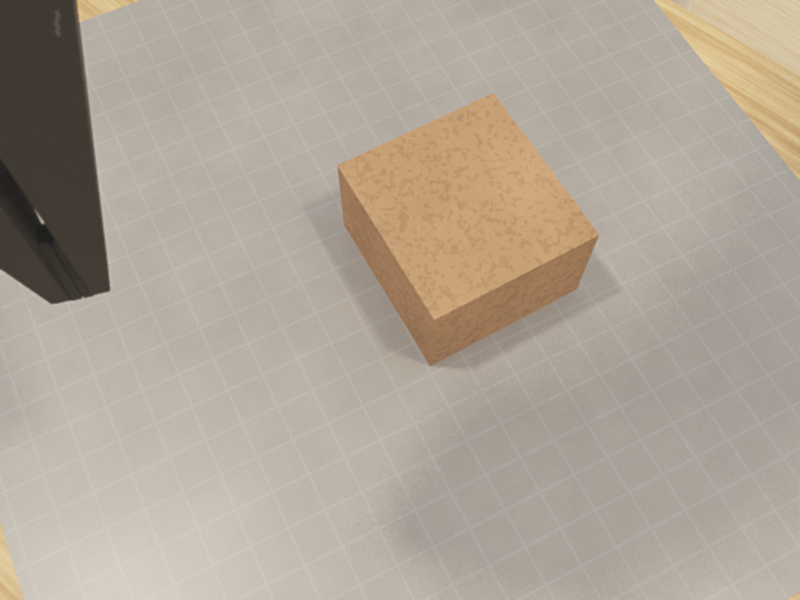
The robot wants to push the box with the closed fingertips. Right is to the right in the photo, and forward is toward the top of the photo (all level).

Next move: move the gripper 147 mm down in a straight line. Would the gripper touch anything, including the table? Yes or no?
No
